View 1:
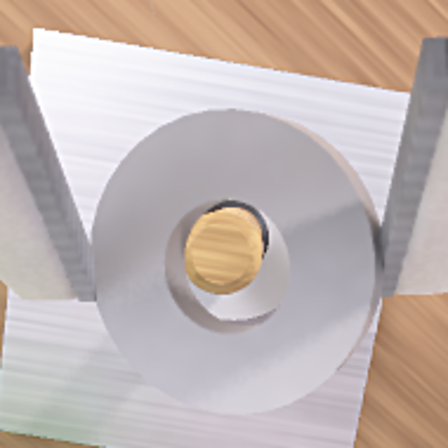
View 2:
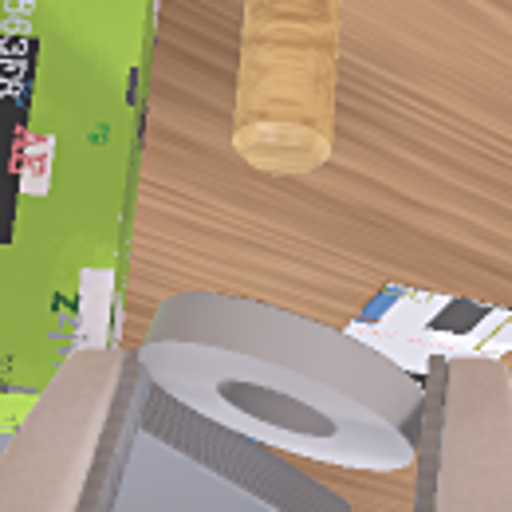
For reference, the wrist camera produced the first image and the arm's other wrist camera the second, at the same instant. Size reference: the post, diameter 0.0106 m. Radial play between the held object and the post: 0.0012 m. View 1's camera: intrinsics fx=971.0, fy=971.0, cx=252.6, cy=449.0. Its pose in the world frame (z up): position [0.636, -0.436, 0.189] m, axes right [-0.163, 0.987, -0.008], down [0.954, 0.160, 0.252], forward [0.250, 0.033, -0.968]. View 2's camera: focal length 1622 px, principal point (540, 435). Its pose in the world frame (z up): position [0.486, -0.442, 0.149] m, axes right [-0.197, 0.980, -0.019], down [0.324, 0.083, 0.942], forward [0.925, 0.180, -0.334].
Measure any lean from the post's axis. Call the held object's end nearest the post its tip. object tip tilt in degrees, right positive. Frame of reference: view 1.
16.8

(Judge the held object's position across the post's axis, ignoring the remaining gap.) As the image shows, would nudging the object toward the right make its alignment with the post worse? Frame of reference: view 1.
Yes

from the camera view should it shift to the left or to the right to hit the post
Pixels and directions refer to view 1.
to the left

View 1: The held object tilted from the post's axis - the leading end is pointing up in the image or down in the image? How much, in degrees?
1.6 deg up
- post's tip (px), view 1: (220, 254)
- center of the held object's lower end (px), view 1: (243, 262)
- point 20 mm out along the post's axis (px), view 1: (213, 264)
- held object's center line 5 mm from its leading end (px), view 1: (227, 267)
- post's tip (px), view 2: (281, 159)
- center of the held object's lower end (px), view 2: (296, 360)
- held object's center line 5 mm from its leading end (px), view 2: (278, 404)
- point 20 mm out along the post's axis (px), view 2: (267, 330)
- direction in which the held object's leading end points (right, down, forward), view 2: [0.31, -0.90, 0.30]
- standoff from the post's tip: 23.5 mm
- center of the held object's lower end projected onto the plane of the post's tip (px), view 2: (311, 158)
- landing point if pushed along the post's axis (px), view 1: (246, 250)
